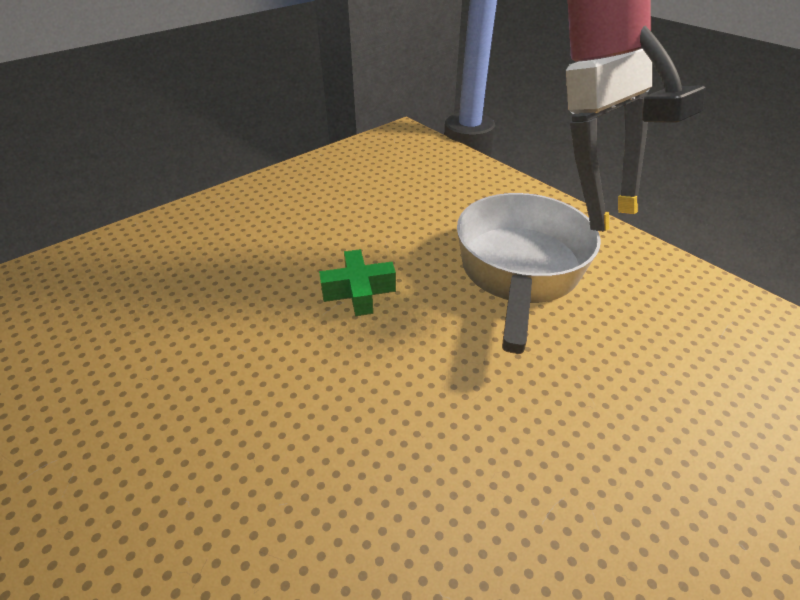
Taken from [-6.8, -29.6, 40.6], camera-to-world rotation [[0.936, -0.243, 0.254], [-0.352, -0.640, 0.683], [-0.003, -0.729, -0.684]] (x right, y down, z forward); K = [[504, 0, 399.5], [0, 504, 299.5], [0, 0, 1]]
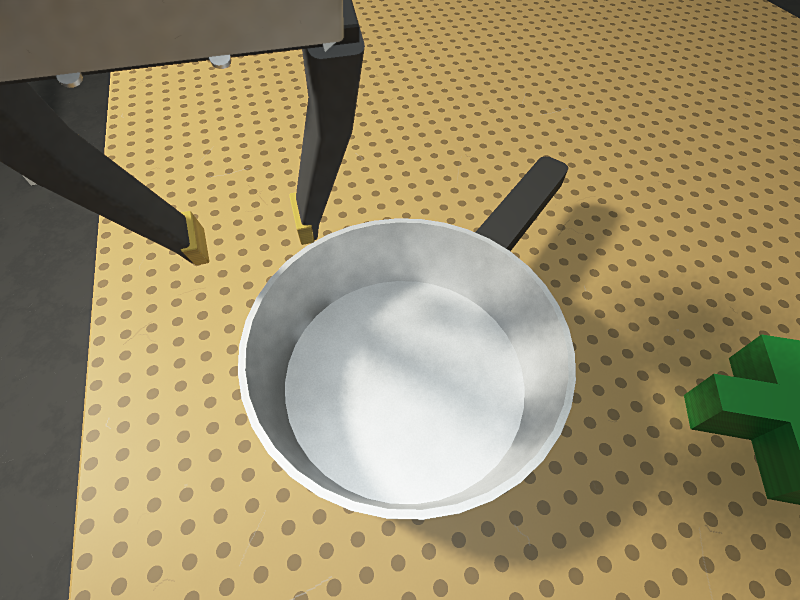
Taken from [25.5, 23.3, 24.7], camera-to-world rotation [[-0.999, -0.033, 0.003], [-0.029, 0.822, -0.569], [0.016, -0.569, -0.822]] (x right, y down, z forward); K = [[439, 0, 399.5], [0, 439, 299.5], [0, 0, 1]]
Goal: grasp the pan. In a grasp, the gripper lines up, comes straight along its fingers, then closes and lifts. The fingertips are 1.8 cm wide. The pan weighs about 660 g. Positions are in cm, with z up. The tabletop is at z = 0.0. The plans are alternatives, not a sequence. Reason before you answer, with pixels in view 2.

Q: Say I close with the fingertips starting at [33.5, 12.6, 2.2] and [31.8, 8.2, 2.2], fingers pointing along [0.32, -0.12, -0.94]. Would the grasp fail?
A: Open fingertips: [256, 366] and [299, 303]
Their height above the table: 2.2 cm
Way in: a finger hits the pan at [246, 363].
Answer: Yes

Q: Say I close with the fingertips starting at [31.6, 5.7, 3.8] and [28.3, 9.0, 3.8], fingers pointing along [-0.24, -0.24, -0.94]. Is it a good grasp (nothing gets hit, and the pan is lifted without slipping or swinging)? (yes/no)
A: Open fingertips: [304, 255] and [353, 300]
Their height above the table: 3.8 cm
Way in: clear.
The fingers overlap it by 1.5 cm from their tips.
Width at the pads: 0.8 cm
Once gripped, the pads press on it about 10° from head-on.
Weight: about 660 g
Center of mass: [411, 358]
That's more twist than the pads can resist.
Answer: no
